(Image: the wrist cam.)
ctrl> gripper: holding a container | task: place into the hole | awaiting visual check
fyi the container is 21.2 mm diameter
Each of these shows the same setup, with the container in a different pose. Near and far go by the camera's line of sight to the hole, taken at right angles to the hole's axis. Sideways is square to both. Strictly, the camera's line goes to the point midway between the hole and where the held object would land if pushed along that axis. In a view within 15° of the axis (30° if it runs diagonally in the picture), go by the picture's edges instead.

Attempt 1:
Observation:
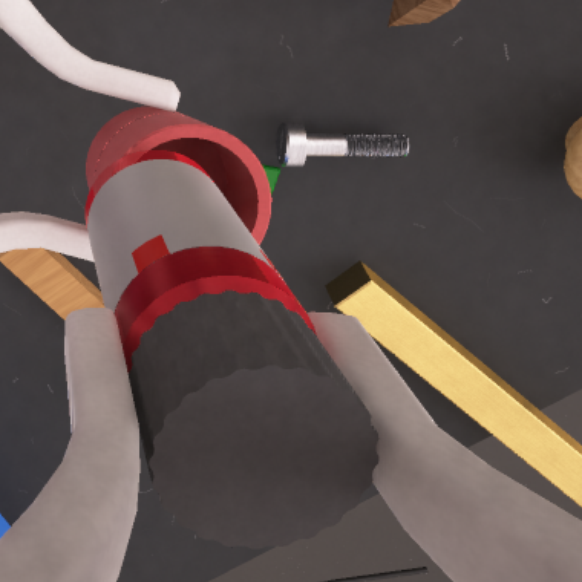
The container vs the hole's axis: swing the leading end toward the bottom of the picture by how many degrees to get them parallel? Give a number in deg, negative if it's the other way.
+11.7

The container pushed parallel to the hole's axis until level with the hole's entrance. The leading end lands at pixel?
(147, 204)

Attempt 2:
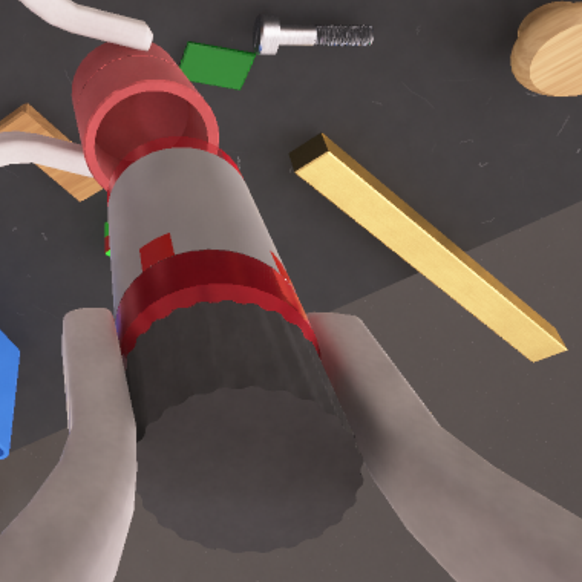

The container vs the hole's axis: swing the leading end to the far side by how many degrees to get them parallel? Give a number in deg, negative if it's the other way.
+0.1

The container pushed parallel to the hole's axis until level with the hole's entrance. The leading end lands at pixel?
(143, 127)

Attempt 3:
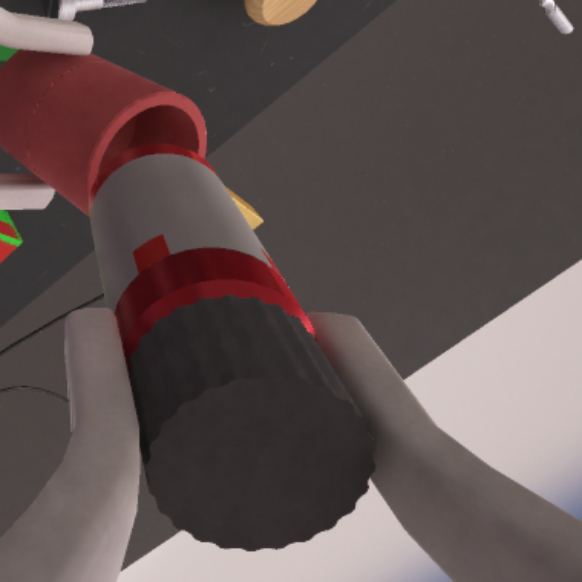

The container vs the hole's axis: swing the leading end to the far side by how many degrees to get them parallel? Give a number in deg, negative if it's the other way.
-27.0

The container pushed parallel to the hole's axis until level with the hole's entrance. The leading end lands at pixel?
(119, 177)

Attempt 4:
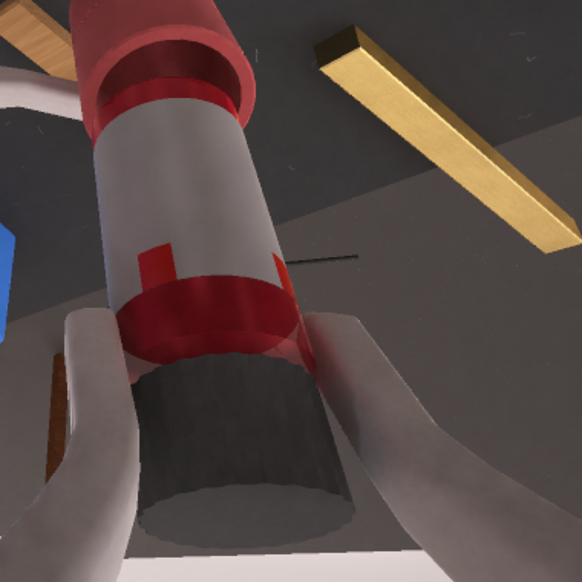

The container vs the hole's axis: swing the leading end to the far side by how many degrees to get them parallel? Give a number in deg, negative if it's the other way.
+12.3

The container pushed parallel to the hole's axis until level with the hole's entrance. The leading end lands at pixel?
(155, 101)

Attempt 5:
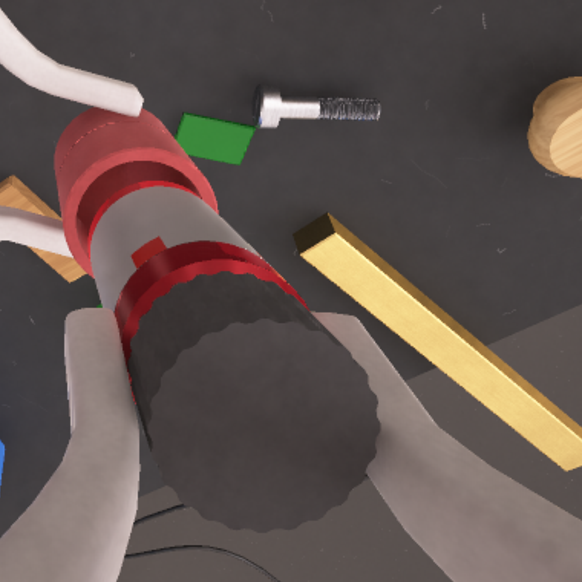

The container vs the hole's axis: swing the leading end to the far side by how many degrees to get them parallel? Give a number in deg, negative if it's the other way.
-5.7

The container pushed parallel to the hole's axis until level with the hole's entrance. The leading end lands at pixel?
(143, 221)

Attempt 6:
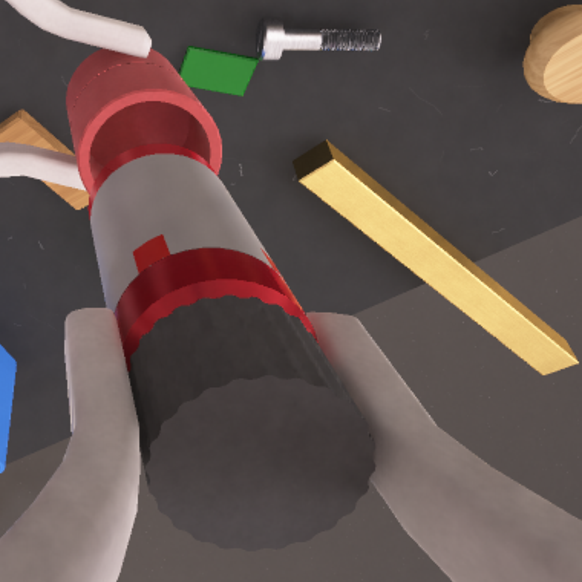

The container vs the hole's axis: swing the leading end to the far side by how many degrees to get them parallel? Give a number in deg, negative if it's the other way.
0.0

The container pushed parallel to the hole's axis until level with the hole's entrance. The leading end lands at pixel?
(134, 152)

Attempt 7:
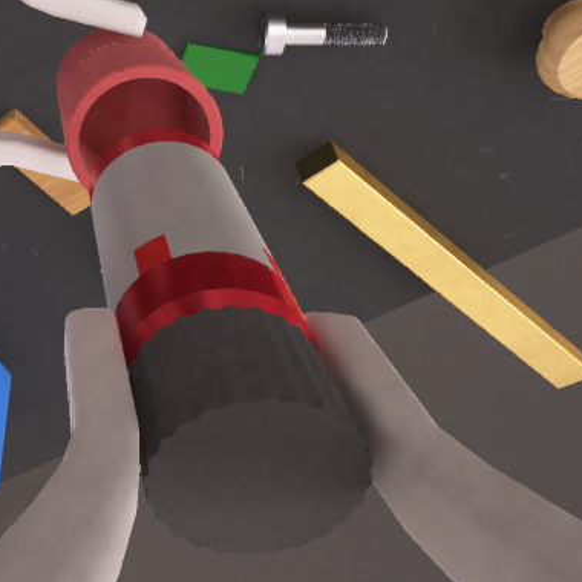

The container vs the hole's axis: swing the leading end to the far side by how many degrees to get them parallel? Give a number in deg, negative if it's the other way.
+5.6

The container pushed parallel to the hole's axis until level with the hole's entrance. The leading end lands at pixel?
(143, 157)

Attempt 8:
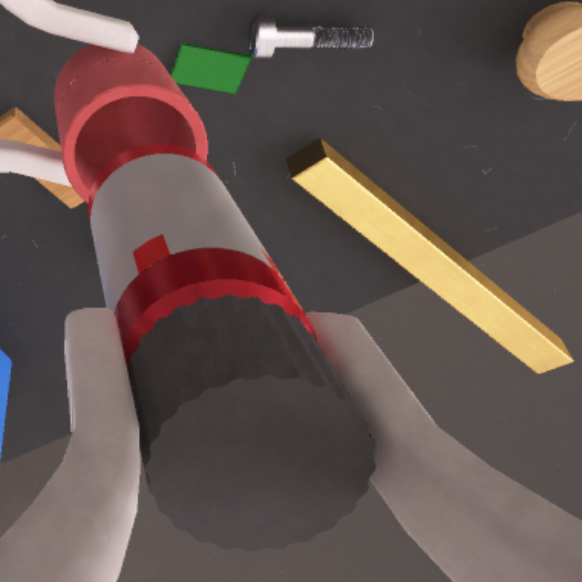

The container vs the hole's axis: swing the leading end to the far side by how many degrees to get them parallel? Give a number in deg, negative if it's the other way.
0.0

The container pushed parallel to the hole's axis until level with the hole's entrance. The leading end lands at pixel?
(134, 153)
